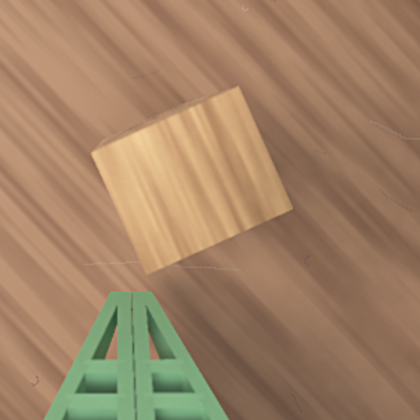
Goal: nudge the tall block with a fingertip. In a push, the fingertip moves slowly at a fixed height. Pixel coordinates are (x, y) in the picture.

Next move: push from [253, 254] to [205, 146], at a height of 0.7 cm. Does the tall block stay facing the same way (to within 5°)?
No

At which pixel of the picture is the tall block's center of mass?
[172, 165]

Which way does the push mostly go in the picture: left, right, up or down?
up
